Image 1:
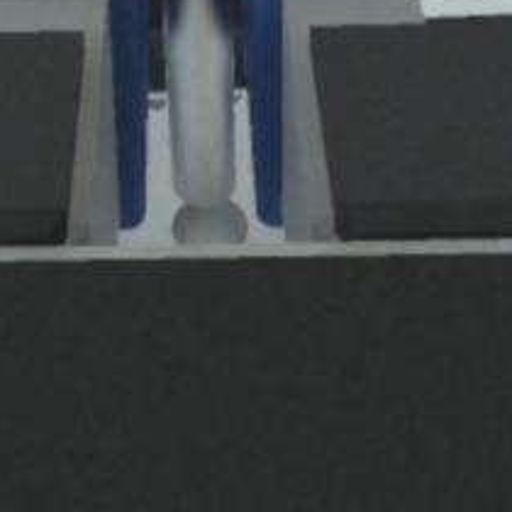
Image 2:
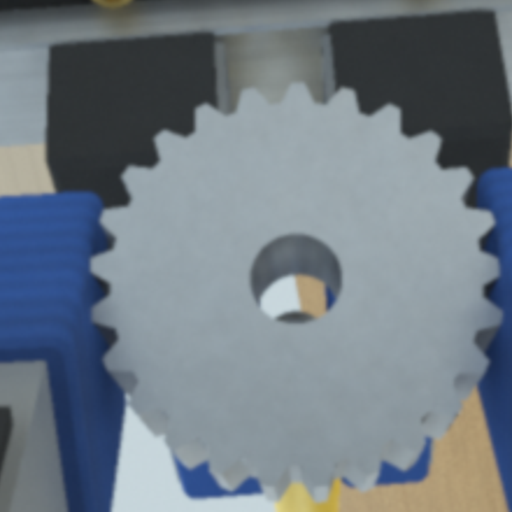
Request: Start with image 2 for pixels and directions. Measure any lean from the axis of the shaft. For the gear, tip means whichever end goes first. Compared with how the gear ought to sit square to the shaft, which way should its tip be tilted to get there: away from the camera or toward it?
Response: Toward it

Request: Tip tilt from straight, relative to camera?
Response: 10° away from the camera.

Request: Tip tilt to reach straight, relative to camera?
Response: 10° toward the camera.
